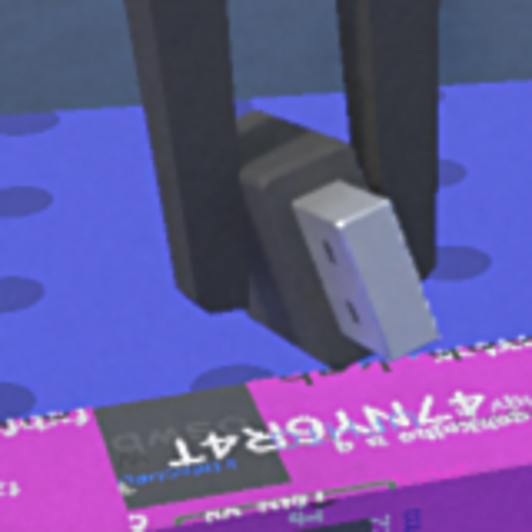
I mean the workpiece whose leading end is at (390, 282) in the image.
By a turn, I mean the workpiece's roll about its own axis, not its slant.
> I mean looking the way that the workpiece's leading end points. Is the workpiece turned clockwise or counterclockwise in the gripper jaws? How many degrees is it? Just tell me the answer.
17° clockwise

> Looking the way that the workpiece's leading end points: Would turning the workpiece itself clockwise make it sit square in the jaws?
No

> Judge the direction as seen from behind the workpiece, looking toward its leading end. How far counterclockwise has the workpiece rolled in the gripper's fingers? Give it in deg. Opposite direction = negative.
-17
